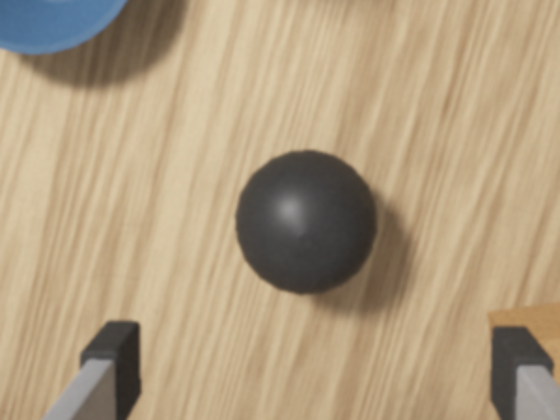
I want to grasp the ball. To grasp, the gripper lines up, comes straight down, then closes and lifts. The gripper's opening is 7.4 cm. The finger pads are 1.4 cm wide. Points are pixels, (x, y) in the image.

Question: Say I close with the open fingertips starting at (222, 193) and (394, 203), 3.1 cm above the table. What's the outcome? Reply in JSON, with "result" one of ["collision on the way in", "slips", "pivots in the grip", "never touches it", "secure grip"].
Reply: {"result": "secure grip"}
